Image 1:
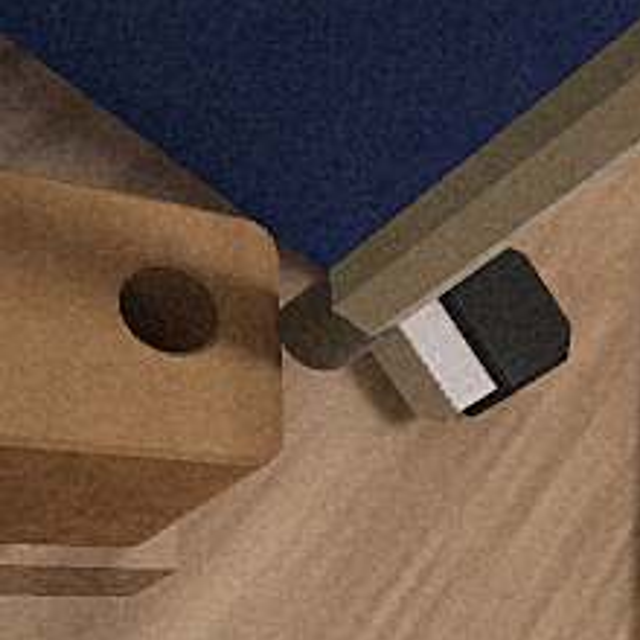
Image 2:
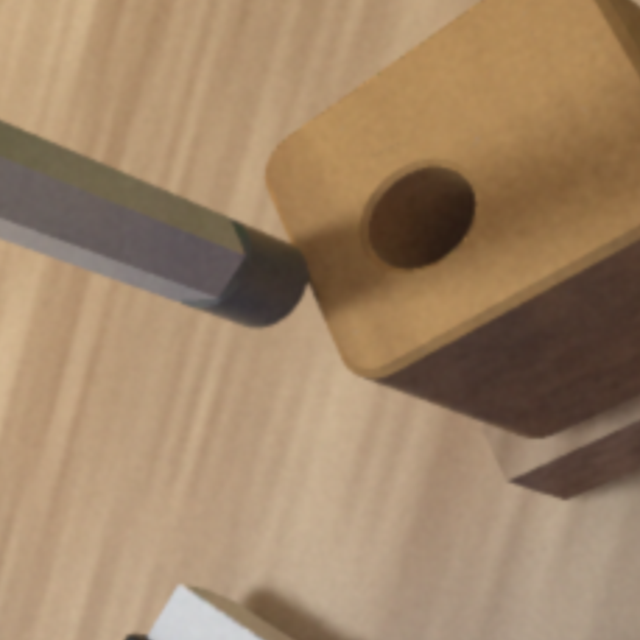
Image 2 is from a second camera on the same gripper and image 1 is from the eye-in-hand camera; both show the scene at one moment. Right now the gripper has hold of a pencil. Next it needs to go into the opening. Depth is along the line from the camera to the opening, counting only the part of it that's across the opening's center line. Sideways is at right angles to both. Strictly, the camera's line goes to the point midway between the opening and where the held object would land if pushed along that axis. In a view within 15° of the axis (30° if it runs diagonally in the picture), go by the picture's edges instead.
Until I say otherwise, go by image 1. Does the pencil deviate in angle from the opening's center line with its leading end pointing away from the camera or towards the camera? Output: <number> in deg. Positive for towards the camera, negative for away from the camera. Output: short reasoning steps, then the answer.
If it were straight, the pencil would be seen about 34° from end-on
It's seen about 34° from end-on
Its tail end leans 34 - 34 = 0°
Final answer: 0
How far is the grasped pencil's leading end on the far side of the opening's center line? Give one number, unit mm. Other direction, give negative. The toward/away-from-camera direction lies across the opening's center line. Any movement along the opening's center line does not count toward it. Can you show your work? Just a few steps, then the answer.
Image 1: leading end at (313, 336), opening at (172, 307)
Image 2: leading end at (270, 286), opening at (417, 216)
Let g be the gap along the axis, d the offset away from image 1's camera, and s the offset downward in image 1
s ≈ 11.3 mm
In image 1 it looks 7.8 mm out along the axis: 0.51 g + 0.86 d - 0.06 s = 7.8
In image 2 it looks 7.6 mm out along the axis: 0.52 g - 0.25 d + 0.82 s = 7.6
Solving: g = 1.2 mm, d = 9.1 mm
Final answer: 9.1
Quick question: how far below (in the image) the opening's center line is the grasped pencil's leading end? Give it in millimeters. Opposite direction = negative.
11.3
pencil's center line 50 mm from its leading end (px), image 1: (574, 139)
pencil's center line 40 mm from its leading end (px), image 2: (18, 188)
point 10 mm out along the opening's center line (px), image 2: (363, 188)
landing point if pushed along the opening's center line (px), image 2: (277, 289)
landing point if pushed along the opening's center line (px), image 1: (308, 340)
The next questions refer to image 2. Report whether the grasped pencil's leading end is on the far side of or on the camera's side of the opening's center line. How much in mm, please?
far side, 8.9 mm
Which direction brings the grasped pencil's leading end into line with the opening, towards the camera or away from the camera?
towards
